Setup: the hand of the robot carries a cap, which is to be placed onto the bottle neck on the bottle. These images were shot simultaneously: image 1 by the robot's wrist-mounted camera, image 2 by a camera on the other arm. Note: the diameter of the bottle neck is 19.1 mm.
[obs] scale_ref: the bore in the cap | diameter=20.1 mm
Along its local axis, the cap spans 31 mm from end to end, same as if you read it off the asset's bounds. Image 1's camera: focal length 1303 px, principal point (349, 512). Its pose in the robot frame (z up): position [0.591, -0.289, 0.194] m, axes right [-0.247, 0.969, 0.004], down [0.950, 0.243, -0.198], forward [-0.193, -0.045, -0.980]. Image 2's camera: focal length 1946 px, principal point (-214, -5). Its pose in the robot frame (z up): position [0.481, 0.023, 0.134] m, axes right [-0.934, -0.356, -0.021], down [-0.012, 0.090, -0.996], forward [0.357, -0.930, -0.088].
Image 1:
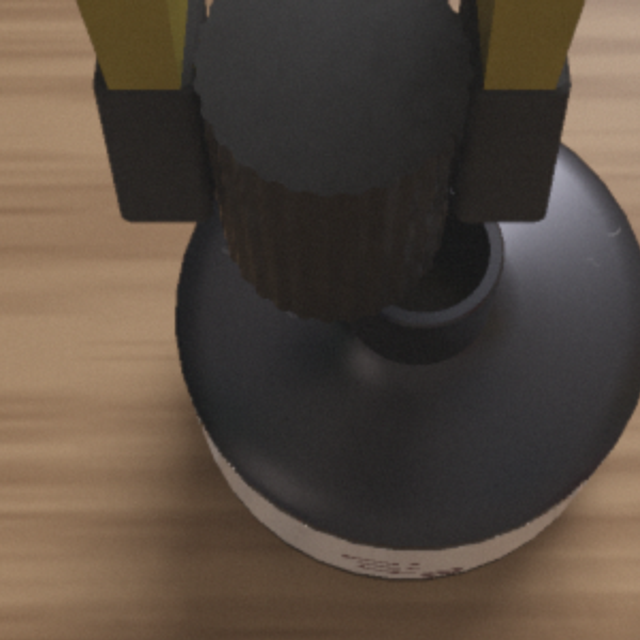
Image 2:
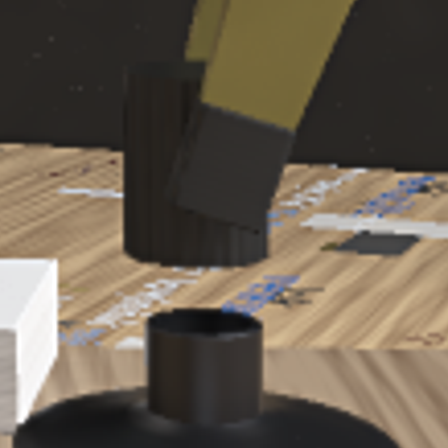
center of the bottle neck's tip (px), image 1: (423, 249)
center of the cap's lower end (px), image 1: (333, 218)
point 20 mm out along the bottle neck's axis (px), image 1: (435, 171)
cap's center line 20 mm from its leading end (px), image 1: (333, 129)
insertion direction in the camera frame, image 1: [0.00, 0.20, 0.98]
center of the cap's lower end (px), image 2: (196, 253)
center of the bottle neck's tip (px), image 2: (203, 321)
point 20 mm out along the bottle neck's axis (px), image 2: (203, 201)
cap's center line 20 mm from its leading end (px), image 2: (195, 136)
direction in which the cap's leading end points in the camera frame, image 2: [0.02, 1.00, 0.10]
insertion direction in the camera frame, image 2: [0.02, 1.00, 0.09]
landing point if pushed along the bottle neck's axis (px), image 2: (196, 305)
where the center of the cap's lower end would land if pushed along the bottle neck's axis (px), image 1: (334, 250)
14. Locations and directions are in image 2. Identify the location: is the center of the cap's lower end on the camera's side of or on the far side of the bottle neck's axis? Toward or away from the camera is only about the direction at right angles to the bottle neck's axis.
far side
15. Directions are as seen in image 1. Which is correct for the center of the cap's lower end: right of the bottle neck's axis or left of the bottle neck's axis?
left
